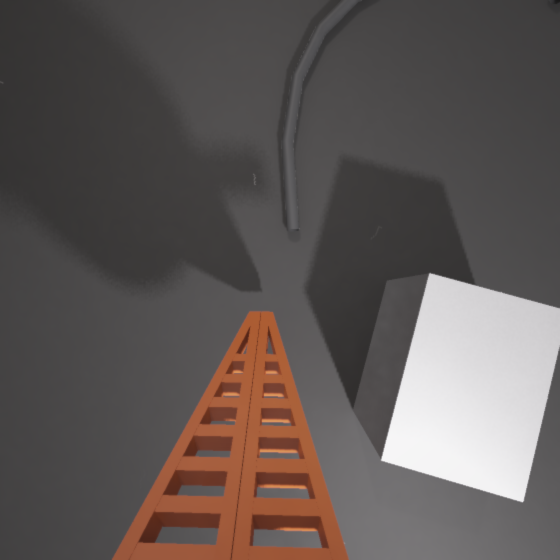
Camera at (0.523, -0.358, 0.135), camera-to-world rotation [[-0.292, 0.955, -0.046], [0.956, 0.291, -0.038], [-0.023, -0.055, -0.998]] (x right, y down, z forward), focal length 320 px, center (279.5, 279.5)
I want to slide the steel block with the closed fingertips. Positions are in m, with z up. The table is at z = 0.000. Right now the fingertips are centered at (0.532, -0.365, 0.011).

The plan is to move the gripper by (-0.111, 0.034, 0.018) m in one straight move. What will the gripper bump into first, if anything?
Nothing
